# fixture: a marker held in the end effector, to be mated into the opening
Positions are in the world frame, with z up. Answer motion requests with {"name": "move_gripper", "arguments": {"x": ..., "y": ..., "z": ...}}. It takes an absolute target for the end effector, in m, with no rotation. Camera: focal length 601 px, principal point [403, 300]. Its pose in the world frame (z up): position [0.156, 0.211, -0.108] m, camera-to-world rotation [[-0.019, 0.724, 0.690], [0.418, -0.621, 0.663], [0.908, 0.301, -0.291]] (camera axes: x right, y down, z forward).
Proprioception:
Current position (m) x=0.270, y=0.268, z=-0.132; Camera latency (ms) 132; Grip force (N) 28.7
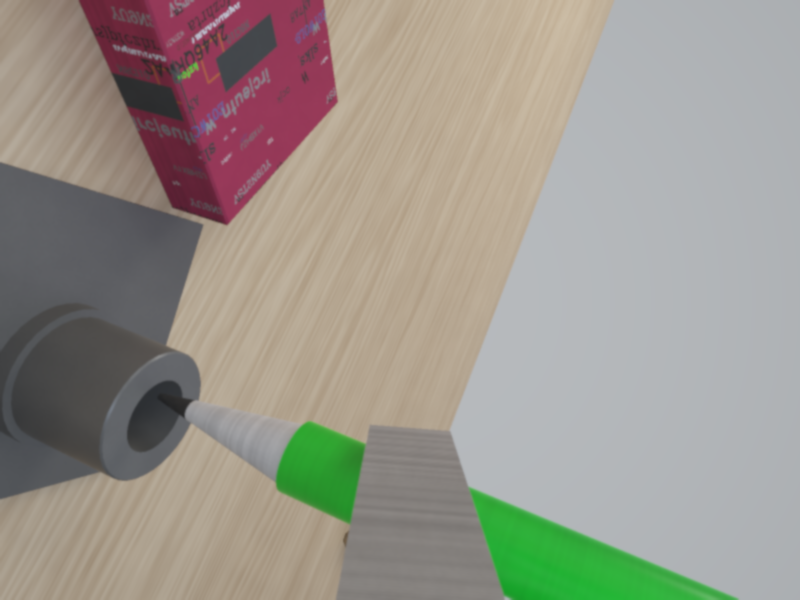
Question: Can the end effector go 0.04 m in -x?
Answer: {"name": "move_gripper", "arguments": {"x": 0.230, "y": 0.268, "z": -0.132}}

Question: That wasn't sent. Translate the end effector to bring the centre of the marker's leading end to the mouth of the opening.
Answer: {"name": "move_gripper", "arguments": {"x": 0.274, "y": 0.265, "z": -0.132}}
